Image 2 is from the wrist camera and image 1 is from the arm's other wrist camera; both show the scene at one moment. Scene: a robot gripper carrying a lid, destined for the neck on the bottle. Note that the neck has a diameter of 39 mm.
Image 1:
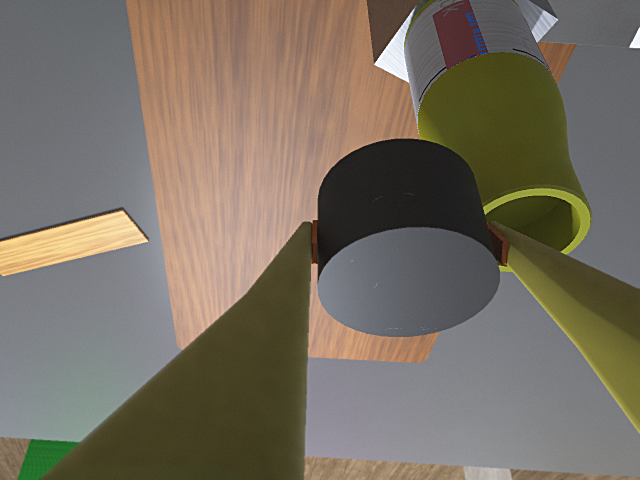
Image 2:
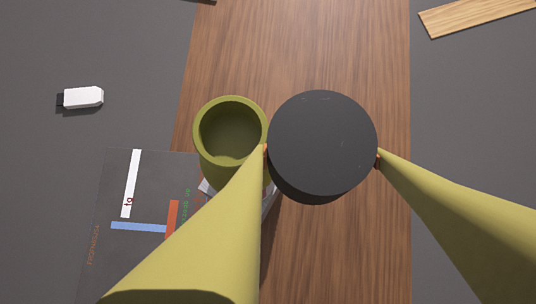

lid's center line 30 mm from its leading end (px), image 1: (407, 285)
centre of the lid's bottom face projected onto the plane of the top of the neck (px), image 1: (395, 196)
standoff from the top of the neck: 1.5 mm
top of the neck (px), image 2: (230, 130)
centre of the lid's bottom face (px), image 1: (396, 200)
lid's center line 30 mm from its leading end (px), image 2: (321, 140)
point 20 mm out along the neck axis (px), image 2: (225, 115)
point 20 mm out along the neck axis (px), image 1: (542, 286)
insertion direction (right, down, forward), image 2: [0.00, 0.27, 0.96]
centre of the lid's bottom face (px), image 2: (312, 159)
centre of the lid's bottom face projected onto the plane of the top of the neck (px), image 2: (312, 160)
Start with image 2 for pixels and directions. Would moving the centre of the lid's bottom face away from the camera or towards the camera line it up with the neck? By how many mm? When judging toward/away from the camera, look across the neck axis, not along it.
away, 14.5 mm
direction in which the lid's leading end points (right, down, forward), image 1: [0.00, -0.74, 0.67]
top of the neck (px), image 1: (524, 233)
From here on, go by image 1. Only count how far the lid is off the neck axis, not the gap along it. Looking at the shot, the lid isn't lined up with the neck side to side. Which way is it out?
Left
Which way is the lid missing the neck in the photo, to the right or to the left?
It's missing it to the left.
